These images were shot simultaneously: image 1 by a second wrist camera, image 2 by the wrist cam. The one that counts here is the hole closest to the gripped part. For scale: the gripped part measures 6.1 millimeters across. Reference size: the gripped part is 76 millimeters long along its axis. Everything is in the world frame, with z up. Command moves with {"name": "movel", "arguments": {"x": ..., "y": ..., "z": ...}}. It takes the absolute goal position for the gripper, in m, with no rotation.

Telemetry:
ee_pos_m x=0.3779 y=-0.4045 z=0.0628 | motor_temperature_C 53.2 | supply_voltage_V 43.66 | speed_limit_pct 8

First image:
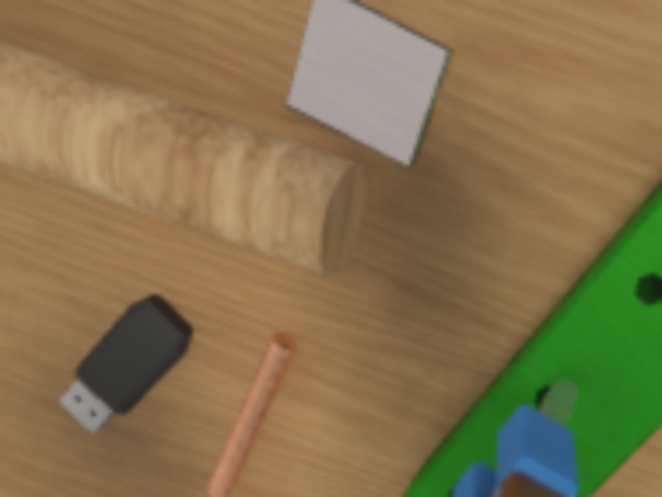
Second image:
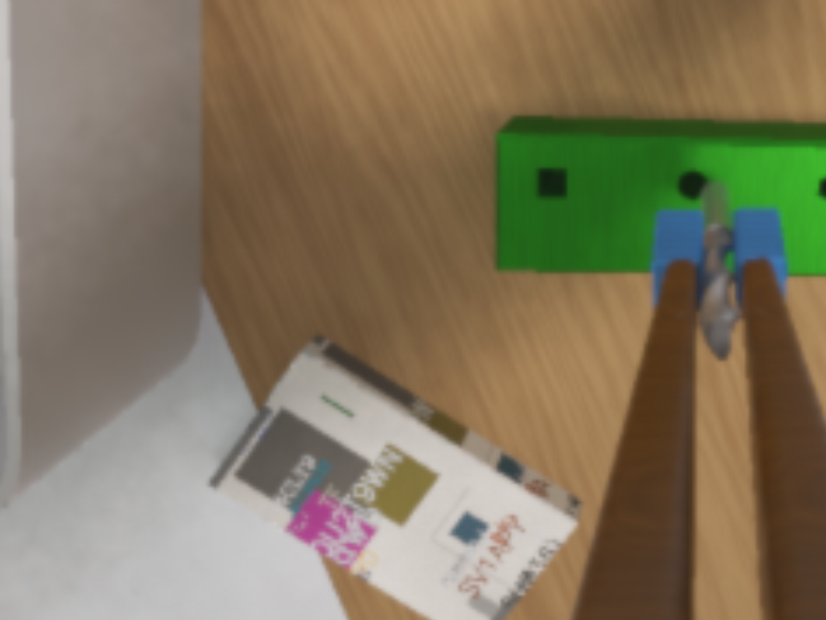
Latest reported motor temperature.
53.2 C
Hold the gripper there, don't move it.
{"name": "movel", "arguments": {"x": 0.3779, "y": -0.4045, "z": 0.0628}}
